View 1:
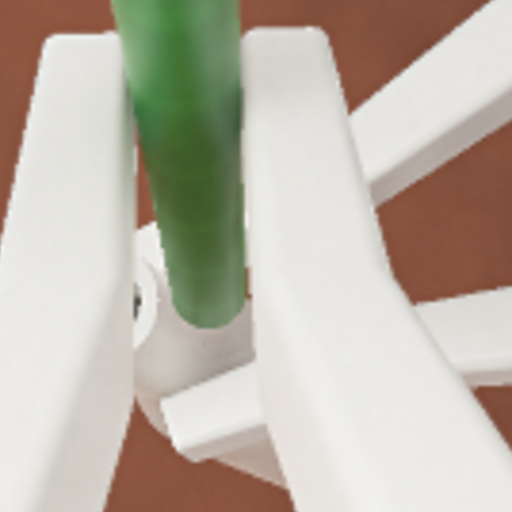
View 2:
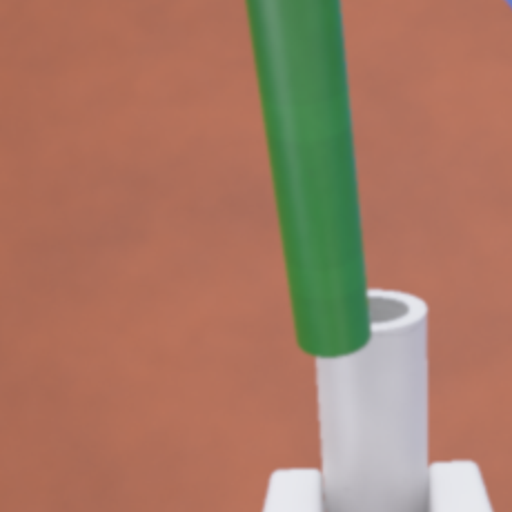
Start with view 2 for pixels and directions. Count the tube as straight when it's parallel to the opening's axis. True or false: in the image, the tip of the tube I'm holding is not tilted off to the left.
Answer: True

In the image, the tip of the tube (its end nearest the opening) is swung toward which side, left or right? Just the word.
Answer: right

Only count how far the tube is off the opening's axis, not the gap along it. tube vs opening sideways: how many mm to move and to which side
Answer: 4.4 mm, right

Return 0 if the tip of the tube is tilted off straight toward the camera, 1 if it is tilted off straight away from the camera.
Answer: 1

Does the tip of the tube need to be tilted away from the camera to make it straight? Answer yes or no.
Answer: no

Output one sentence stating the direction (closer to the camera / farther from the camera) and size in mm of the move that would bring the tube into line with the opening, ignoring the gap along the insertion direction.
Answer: Move it 12.8 mm farther from the camera.

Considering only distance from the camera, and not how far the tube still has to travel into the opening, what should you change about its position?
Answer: Move it farther from the camera

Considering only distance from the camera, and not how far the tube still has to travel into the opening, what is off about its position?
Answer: It is too close to the camera
